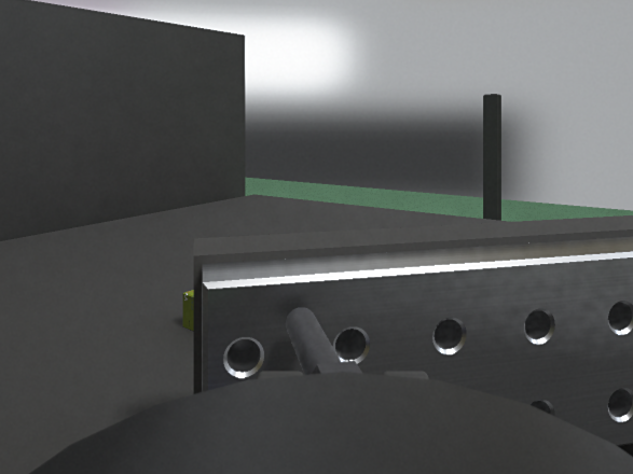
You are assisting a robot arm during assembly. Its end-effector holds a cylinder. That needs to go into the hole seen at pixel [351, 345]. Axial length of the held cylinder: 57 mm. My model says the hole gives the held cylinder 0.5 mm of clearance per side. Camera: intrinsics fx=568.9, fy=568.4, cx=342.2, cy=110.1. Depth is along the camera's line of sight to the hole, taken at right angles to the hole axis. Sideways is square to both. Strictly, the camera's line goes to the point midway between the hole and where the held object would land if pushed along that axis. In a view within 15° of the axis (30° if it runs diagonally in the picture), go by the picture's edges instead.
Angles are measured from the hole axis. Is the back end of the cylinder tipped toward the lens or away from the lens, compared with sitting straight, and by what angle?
Toward the lens, 2°
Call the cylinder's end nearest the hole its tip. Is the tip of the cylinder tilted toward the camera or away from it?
away
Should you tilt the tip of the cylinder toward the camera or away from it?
toward
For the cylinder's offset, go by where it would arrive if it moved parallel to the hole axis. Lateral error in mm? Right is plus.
-9 mm
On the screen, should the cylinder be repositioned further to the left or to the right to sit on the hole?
It should be repositioned further to the right.
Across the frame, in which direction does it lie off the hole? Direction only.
left
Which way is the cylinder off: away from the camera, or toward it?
toward
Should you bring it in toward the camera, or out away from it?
Out away from it
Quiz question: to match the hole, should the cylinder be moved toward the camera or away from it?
Away from it
